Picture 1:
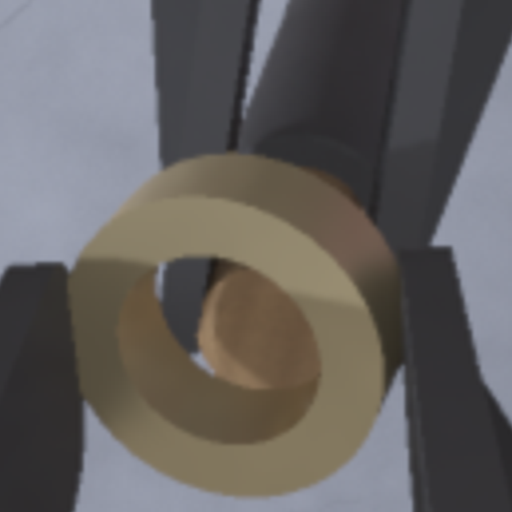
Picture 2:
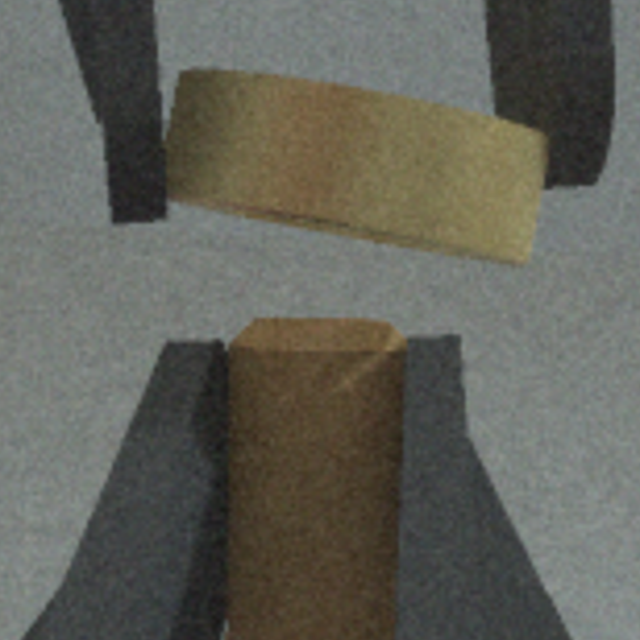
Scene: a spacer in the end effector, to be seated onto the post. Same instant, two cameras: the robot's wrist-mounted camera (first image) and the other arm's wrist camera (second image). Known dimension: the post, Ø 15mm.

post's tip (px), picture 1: (270, 344)
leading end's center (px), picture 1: (251, 300)
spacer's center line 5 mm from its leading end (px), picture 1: (234, 326)
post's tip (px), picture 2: (321, 321)
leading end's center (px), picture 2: (339, 231)
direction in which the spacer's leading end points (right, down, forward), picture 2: [-0.19, 0.98, -0.02]
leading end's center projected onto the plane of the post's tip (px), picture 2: (338, 327)
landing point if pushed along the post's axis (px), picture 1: (262, 265)
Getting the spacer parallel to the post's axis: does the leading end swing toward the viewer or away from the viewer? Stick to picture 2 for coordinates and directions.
away
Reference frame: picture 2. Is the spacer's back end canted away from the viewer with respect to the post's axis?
yes
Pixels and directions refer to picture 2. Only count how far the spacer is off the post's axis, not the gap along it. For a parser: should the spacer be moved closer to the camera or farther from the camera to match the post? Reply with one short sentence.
It should be moved farther from the camera.
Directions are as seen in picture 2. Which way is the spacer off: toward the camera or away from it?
Toward the camera, 8.3 mm.
